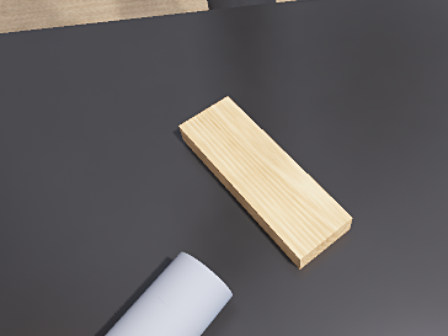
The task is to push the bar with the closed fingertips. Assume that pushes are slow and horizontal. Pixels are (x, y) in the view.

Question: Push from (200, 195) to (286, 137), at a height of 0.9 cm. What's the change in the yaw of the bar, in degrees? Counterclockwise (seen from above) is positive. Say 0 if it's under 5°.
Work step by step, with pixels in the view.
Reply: In the view, it goes mostly right.
The center of mass is at (260, 175).
The push's line passes above the center of mass.
Pushing right, above the center of mass, turns it clockwise.
Answer: -46
